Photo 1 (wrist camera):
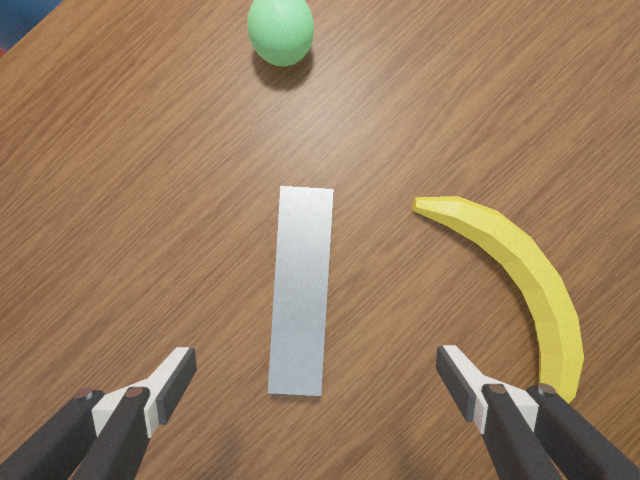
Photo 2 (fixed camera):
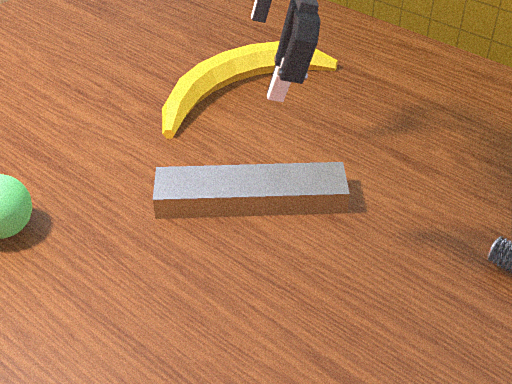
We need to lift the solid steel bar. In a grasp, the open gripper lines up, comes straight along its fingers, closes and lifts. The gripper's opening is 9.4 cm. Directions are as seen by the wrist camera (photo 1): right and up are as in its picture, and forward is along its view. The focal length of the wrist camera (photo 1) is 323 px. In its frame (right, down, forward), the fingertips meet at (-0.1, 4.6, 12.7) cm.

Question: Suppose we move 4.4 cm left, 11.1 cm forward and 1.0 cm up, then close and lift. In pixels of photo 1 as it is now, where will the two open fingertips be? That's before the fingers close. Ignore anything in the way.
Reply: (194, 289) and (322, 288)

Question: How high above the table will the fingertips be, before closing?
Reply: 0.8 cm

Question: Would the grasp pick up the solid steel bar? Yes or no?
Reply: No

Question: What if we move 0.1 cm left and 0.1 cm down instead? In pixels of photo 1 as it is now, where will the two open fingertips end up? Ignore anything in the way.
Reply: (194, 362) and (433, 360)

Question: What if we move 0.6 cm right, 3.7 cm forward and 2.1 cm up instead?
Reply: (235, 290) and (420, 288)
